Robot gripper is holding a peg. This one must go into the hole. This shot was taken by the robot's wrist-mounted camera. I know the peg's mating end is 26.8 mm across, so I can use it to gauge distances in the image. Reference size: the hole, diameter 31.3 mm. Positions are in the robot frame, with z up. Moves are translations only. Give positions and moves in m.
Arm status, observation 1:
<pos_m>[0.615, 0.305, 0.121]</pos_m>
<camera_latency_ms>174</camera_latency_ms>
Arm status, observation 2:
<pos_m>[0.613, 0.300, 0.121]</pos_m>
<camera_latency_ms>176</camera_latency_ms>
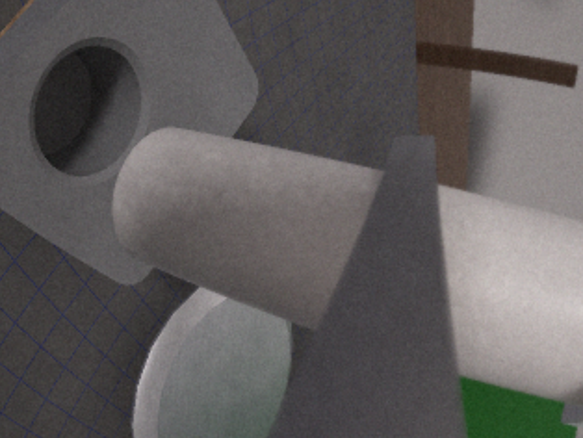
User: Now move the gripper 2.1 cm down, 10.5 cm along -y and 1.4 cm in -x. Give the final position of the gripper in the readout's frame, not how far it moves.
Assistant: [0.599, 0.195, 0.100]

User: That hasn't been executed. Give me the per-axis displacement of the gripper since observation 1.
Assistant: [-0.002, -0.005, 0.000]
